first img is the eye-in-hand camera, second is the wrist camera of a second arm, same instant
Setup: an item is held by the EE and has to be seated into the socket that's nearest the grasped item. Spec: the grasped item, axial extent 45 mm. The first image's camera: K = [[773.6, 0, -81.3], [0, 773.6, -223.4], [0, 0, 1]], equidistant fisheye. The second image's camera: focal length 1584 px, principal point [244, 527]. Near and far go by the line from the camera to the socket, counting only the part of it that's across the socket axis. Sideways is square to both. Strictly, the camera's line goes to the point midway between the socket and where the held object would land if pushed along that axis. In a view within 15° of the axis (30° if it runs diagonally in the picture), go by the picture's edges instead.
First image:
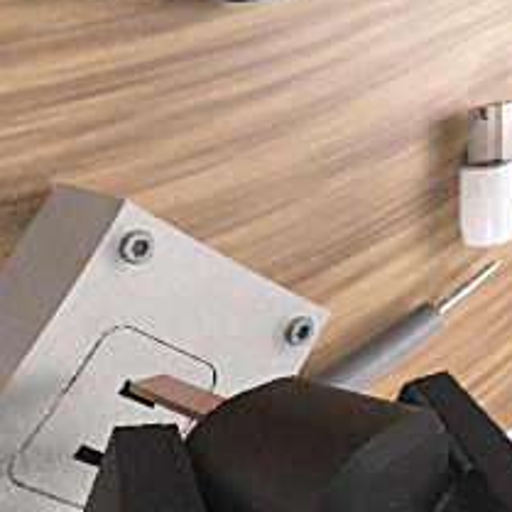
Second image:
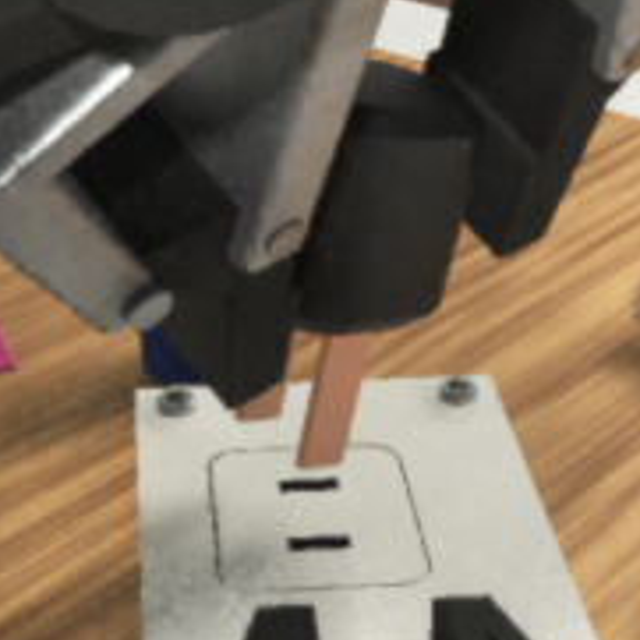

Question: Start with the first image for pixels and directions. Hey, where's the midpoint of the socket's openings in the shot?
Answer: [118, 426]
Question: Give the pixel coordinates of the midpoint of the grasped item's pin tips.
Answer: [140, 418]
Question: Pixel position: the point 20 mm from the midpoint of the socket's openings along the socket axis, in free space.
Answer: [181, 475]
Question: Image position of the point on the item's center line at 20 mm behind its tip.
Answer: [237, 462]
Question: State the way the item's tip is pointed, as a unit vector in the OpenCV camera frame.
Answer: [-0.40, 0.31, 0.86]
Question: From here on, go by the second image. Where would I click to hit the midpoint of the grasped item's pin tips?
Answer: [286, 442]
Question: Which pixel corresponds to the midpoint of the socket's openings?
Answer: [314, 513]
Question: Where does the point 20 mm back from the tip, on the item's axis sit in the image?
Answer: [320, 289]
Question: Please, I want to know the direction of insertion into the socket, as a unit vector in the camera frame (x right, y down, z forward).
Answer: [0.01, 0.82, 0.57]
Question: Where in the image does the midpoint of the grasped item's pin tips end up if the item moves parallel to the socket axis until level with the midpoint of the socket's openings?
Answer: [286, 497]
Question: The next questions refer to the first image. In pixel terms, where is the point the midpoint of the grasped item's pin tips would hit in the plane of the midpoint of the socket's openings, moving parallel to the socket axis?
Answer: [117, 400]
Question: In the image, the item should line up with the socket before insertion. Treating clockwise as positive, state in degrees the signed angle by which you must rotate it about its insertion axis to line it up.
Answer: +31°
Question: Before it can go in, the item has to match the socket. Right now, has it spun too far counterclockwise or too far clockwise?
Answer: counterclockwise
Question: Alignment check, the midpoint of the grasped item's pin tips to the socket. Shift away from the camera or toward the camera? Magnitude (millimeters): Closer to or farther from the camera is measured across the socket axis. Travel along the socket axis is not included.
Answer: 3.8 mm away
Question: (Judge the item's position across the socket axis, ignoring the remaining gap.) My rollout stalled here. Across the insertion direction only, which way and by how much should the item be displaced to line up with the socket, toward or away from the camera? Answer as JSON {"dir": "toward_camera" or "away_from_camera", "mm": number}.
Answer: {"dir": "away_from_camera", "mm": 3.8}
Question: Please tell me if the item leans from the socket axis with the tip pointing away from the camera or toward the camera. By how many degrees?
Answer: 10° toward
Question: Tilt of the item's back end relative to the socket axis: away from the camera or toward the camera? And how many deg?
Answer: 10° away
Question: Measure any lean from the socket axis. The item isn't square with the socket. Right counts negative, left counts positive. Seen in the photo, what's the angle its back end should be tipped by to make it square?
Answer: 7°
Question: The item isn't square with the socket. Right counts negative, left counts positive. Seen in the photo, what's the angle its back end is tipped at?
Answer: -7°
